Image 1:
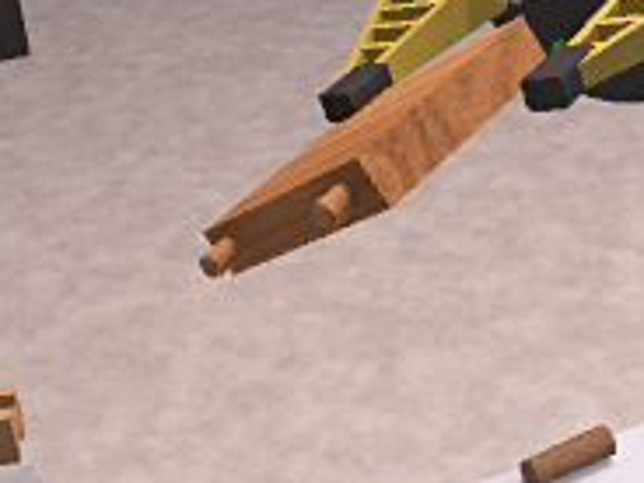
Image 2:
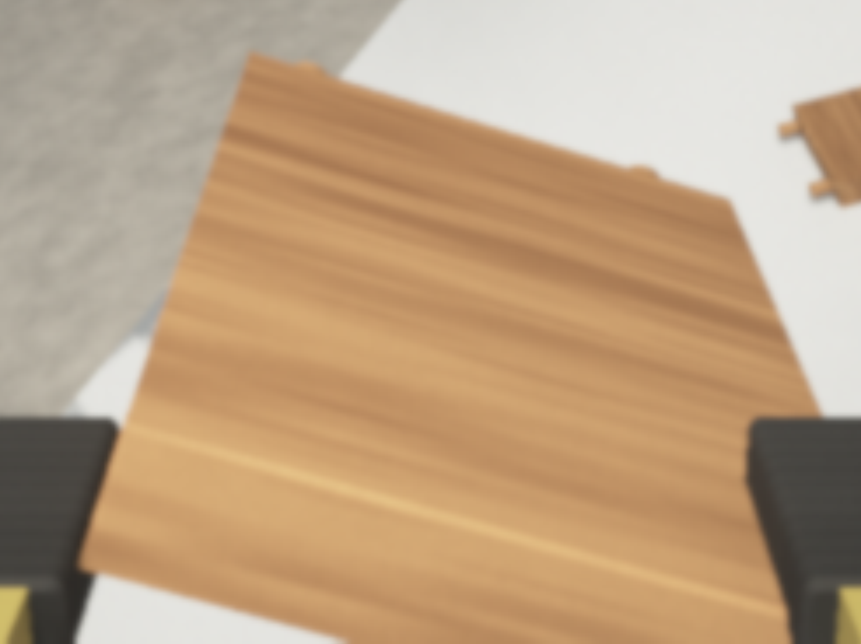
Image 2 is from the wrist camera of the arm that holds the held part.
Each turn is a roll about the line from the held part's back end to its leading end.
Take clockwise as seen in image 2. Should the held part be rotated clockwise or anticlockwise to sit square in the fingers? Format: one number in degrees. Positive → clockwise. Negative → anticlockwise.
-18
